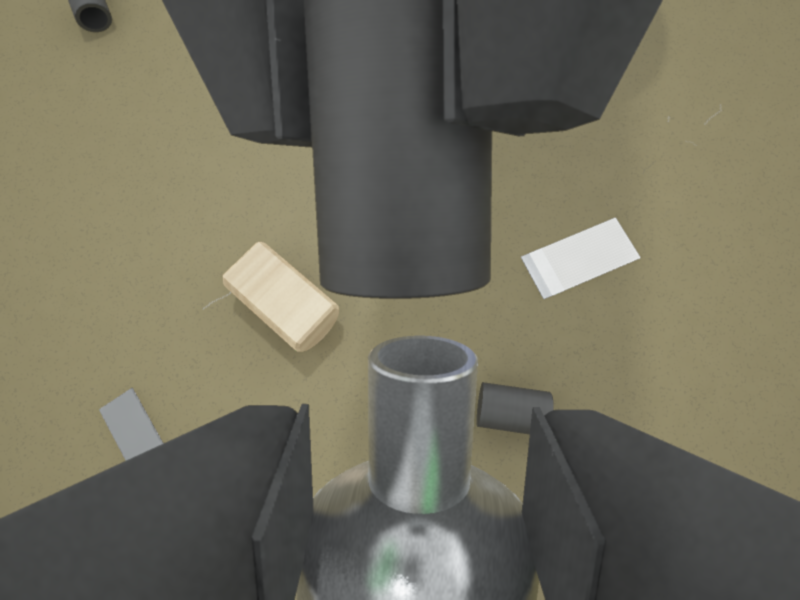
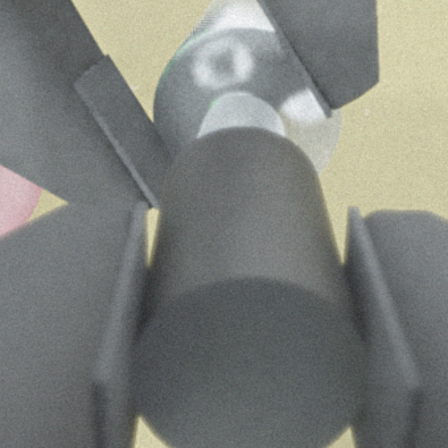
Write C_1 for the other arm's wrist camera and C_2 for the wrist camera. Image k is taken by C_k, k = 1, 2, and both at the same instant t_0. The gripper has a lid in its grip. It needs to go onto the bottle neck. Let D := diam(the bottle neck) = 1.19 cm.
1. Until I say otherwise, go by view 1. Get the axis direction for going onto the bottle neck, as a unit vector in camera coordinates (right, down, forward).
[-0.02, 0.95, 0.30]

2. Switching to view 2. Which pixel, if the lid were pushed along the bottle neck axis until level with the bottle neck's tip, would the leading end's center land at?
[246, 168]

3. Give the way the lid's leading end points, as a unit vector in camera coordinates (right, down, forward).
[-0.01, -0.30, 0.96]

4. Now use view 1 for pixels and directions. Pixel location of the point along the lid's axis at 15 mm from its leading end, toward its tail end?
[401, 129]

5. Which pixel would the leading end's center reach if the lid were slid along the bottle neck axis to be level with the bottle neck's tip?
[403, 356]

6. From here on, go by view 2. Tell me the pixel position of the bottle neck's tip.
[233, 178]

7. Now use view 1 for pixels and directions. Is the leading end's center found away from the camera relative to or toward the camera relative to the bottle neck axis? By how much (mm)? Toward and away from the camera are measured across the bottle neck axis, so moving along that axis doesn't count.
0.4 mm toward

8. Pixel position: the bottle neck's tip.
[422, 355]

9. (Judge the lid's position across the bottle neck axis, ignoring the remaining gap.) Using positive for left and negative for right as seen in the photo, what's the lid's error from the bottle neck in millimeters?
+2.0 mm

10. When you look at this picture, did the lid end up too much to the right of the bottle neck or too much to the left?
left

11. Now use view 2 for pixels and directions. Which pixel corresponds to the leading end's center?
[241, 198]

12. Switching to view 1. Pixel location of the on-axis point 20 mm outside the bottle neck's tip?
[428, 164]

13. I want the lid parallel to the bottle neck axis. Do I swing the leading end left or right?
Left

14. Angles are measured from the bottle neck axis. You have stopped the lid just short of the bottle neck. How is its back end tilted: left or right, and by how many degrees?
Left, 2°

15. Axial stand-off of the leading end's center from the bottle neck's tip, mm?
8.3 mm

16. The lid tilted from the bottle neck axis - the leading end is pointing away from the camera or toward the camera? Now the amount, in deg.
6° toward

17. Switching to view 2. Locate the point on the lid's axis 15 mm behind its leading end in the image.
[245, 282]

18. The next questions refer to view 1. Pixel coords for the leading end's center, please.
[405, 282]
